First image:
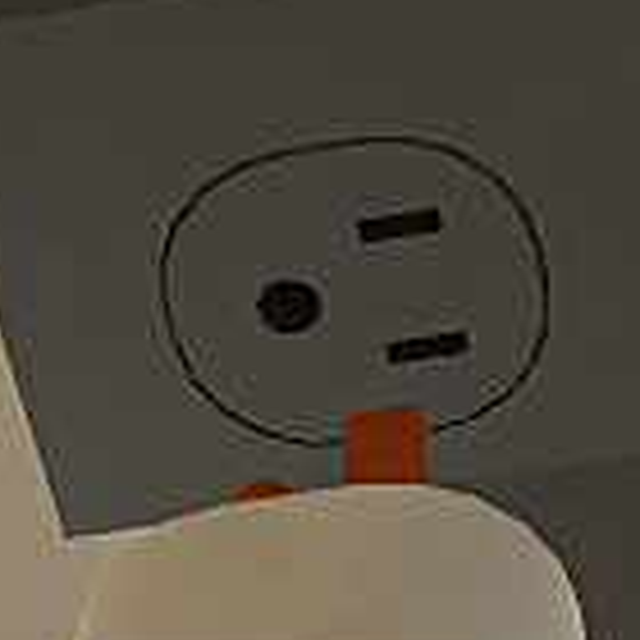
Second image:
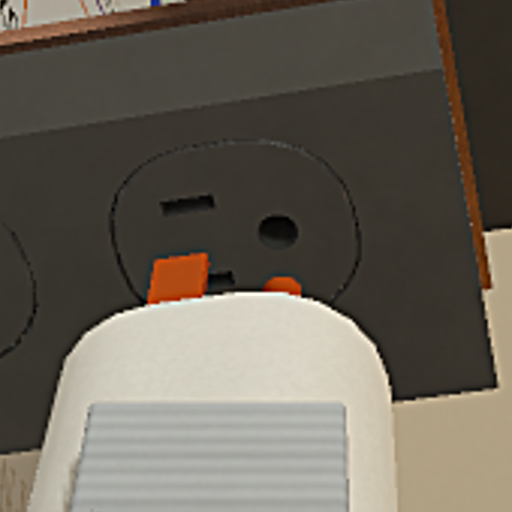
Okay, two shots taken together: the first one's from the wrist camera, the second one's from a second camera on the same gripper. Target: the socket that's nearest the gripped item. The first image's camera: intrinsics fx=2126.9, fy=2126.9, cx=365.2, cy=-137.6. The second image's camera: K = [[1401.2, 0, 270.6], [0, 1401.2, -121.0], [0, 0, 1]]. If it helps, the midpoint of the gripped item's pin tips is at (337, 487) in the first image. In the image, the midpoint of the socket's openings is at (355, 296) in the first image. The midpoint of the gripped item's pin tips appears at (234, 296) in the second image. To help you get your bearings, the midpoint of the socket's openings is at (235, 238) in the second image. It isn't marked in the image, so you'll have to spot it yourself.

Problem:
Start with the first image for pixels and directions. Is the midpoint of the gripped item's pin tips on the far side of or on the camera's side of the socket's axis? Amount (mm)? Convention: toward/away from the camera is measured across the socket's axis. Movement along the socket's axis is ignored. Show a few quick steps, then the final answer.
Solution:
The first image: leading end at (337, 487), socket at (355, 296)
The second image: leading end at (234, 296), socket at (235, 238)
Let g be the gap along the axis, d the offset away from the first image's camera, and s the offset to the right in the first image
s ≈ -0.7 mm
In the first image it looks 14.9 mm out along the axis: 0.57 g + 0.82 d = 14.9
In the second image it looks 6.7 mm out along the axis: 0.6 g - 0.8 d + 0.03 s = 6.7
Solving: g = 18.4 mm, d = 5.4 mm
So: far side, 5.4 mm
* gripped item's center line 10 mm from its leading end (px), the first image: (334, 575)
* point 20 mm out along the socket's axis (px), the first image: (349, 444)
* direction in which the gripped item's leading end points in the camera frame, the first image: [0.01, -0.39, 0.92]
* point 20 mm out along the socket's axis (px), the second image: (226, 340)
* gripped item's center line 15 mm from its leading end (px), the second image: (226, 384)
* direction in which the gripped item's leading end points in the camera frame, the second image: [0.04, -0.38, 0.92]
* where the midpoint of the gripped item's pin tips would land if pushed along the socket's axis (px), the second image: (242, 205)
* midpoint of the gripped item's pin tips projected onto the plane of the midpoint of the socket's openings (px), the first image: (344, 348)
